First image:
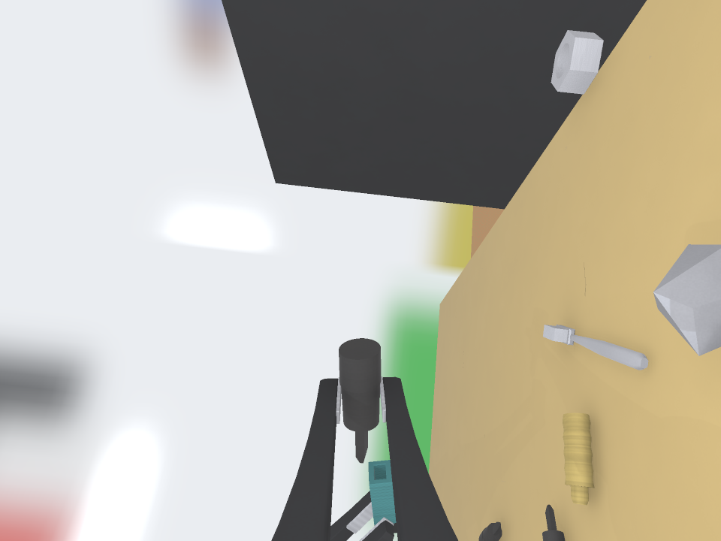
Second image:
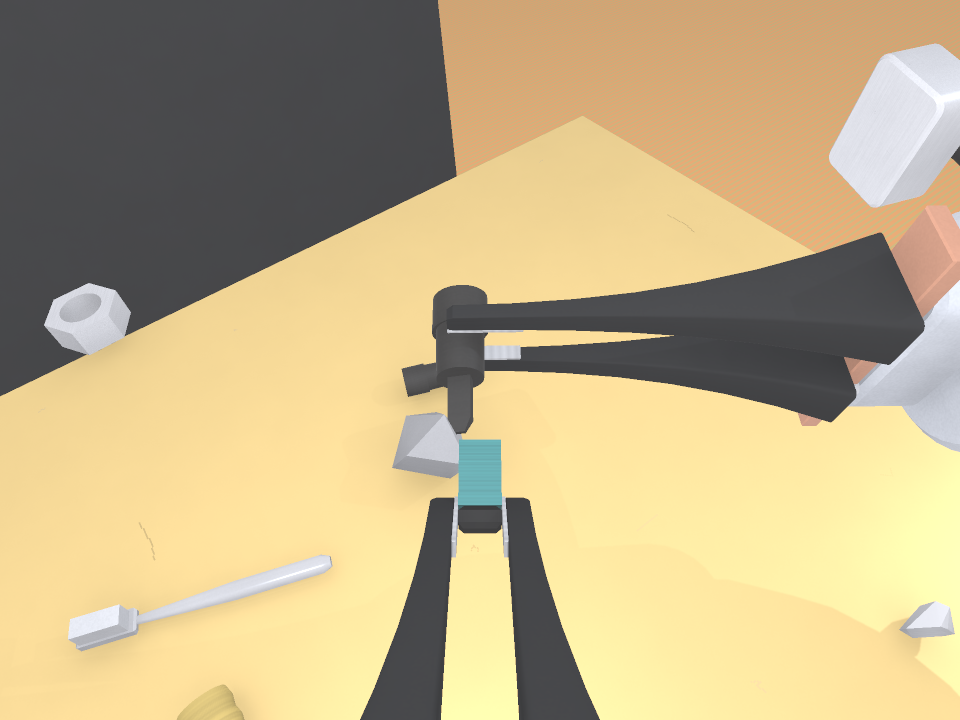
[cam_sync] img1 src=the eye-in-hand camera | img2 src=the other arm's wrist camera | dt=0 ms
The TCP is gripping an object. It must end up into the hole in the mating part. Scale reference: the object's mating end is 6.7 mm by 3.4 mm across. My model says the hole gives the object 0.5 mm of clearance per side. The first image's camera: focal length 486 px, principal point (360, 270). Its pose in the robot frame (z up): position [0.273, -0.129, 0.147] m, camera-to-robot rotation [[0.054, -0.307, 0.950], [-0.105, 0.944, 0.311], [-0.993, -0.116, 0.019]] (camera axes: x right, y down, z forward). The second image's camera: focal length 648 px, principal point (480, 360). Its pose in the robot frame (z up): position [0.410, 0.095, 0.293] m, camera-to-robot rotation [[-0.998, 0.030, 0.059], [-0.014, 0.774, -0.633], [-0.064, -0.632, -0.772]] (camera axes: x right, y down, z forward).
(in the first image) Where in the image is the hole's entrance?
(380, 471)
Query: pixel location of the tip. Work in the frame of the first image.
(362, 460)
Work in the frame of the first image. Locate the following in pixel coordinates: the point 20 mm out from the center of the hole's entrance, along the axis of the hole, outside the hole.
(374, 425)
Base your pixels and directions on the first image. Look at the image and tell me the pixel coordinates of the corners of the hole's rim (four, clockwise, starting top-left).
(373, 465), (385, 464), (386, 478), (374, 479)
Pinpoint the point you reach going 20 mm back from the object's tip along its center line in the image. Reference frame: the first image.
(361, 414)
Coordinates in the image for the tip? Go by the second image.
(460, 432)
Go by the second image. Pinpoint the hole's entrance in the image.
(479, 444)
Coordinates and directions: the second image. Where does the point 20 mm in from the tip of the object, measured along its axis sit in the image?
(460, 371)
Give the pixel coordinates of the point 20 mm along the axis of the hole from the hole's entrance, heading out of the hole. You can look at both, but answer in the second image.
(479, 381)
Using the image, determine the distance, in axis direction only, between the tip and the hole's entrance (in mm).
1
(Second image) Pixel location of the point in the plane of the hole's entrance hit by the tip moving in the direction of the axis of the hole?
(460, 436)
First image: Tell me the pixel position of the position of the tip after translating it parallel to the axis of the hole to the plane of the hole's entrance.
(362, 463)
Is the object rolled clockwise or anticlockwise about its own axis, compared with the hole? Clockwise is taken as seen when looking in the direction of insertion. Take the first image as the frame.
clockwise
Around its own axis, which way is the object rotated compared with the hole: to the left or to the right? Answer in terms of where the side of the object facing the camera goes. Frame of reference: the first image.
left
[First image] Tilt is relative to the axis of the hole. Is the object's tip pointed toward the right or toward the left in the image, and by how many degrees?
Toward the left, 5°
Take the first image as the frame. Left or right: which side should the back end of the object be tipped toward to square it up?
Left
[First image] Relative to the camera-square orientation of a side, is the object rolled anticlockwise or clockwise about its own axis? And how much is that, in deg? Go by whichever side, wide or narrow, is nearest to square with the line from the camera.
12° clockwise
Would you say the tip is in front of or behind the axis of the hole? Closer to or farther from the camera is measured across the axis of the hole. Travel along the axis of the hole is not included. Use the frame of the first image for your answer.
behind
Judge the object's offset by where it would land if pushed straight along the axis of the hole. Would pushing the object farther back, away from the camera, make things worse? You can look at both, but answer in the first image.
Yes
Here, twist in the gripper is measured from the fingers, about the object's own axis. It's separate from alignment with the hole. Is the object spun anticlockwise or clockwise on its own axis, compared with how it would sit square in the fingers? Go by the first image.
clockwise
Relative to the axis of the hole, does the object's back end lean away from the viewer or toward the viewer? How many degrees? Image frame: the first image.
1° away
